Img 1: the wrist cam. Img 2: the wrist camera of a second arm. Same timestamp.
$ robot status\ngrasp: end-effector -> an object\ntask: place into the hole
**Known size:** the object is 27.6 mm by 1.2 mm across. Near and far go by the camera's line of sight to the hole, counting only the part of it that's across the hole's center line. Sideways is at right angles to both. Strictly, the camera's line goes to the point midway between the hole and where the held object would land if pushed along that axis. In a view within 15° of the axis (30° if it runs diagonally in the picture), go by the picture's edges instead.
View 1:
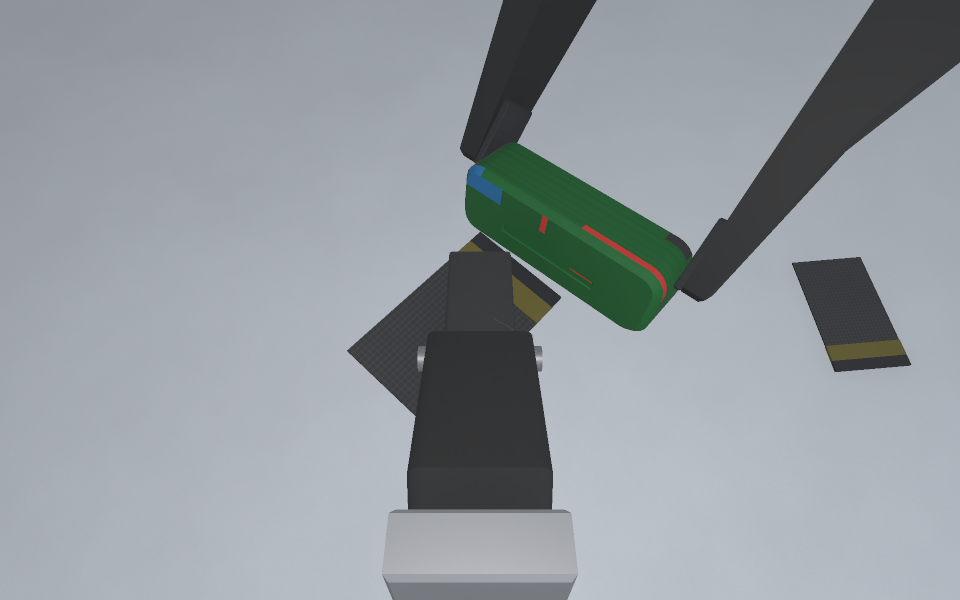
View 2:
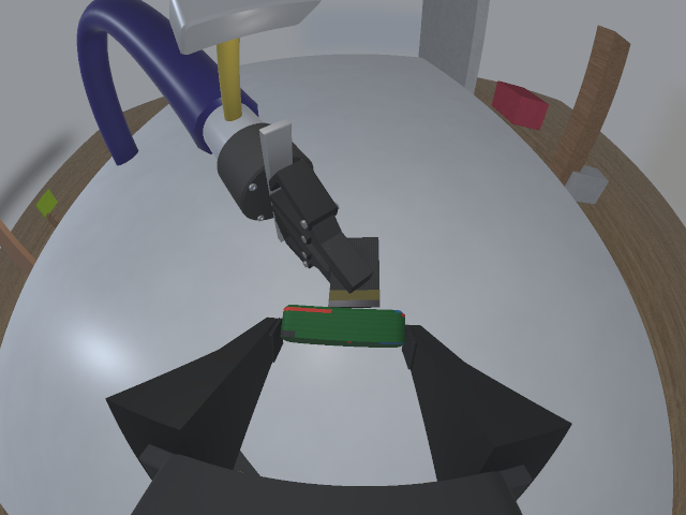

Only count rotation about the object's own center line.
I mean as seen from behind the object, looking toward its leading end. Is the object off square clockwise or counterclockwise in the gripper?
clockwise

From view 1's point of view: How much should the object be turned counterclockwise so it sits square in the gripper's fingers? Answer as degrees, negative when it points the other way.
14

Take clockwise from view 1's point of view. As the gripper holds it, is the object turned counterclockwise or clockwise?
clockwise
